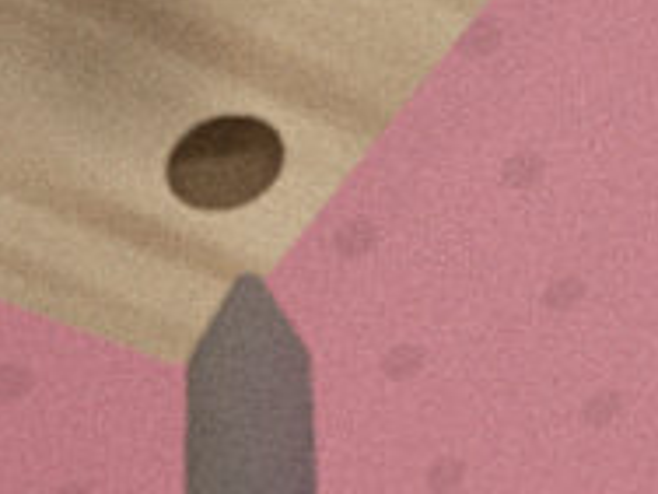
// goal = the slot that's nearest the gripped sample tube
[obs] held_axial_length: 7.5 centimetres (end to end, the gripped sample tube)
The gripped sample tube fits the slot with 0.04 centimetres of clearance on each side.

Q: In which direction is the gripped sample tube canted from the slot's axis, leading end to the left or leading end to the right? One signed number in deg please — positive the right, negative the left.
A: 9
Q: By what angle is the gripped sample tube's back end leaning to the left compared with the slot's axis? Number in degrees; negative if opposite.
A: 9
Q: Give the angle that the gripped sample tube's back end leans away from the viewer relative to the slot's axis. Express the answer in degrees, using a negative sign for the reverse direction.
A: -3
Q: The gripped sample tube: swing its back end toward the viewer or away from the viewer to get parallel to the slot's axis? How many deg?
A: 3° away
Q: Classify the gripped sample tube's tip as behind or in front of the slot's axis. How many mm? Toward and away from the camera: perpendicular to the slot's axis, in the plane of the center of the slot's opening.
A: 2.6 mm behind
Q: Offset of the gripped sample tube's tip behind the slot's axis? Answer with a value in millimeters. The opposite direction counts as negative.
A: 2.6
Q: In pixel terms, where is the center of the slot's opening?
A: (225, 163)
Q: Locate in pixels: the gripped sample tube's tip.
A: (248, 283)
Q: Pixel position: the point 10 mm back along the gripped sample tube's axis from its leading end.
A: (249, 378)
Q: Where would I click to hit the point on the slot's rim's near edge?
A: (215, 116)
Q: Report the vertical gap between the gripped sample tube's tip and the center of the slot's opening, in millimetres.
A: 11.7
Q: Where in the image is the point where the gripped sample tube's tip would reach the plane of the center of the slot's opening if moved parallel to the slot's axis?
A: (226, 186)
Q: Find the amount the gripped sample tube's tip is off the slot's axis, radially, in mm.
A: 2.6
